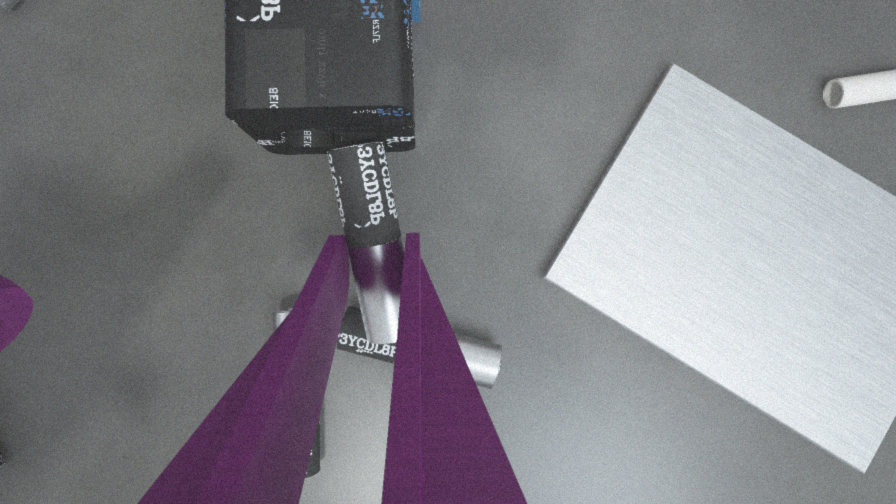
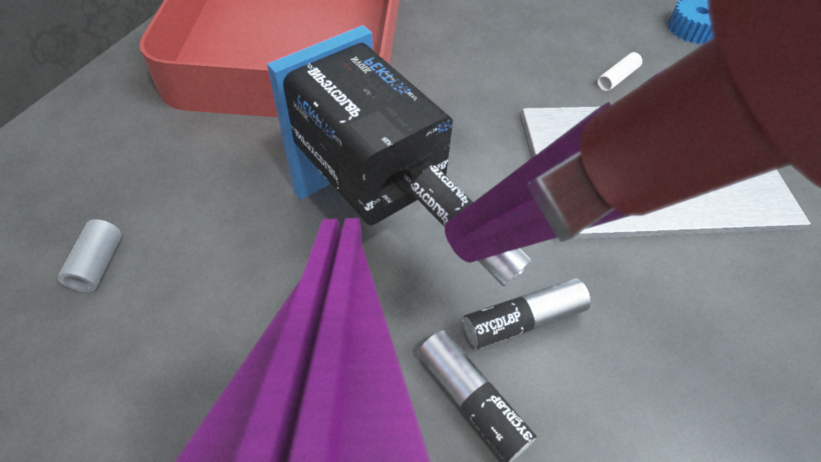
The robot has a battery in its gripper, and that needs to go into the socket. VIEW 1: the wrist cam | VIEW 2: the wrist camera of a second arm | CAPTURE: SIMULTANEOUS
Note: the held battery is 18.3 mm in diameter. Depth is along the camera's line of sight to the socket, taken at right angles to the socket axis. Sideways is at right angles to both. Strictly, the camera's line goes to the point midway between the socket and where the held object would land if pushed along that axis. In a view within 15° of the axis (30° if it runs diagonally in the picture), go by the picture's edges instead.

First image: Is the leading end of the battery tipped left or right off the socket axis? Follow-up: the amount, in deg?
left, 11.0°

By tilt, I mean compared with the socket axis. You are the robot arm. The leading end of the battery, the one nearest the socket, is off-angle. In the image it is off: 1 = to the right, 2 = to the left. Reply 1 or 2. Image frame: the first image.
2

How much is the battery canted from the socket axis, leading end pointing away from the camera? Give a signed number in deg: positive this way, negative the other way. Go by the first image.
-14.0

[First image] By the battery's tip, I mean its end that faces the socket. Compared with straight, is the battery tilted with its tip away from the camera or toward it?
It's tilted with its tip toward the camera.
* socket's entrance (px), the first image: (310, 138)
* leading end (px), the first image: (355, 145)
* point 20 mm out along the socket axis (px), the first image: (311, 200)
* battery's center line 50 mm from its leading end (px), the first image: (385, 293)
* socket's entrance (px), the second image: (395, 186)
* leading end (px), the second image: (422, 177)
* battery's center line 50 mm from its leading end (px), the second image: (494, 250)
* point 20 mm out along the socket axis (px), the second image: (421, 213)
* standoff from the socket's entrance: 3 mm
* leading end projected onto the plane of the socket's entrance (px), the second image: (418, 174)
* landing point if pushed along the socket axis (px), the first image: (354, 137)

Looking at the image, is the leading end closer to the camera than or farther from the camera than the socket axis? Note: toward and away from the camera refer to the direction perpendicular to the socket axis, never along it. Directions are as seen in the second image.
farther

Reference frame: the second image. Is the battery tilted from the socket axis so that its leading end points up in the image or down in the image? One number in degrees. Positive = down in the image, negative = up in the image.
-0.3
